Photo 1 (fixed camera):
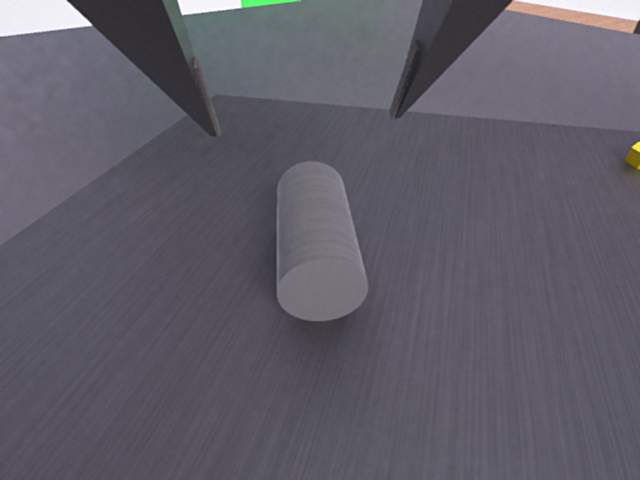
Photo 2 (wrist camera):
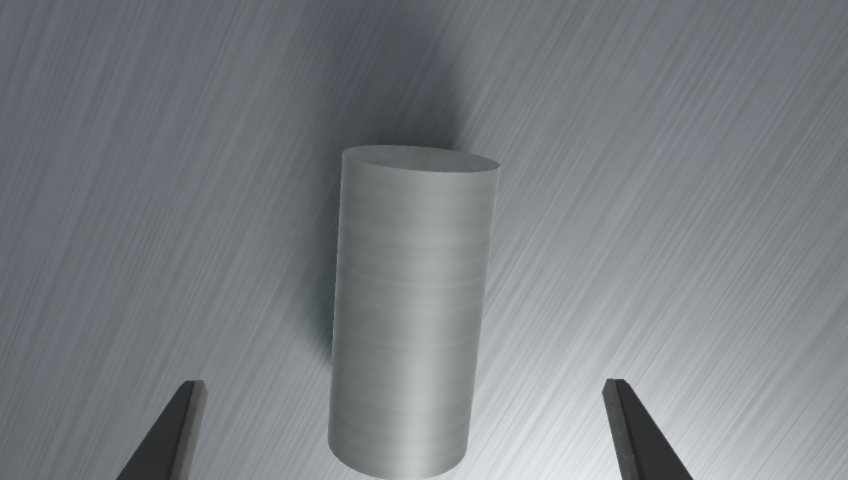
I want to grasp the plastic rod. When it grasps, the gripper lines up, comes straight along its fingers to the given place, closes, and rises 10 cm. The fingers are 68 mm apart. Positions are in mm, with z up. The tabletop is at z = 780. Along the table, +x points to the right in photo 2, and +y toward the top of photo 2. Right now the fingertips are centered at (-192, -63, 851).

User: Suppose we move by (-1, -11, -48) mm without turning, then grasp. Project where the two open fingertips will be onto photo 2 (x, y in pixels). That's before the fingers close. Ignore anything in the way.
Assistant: (263, 334) and (542, 333)

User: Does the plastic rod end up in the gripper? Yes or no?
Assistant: Yes
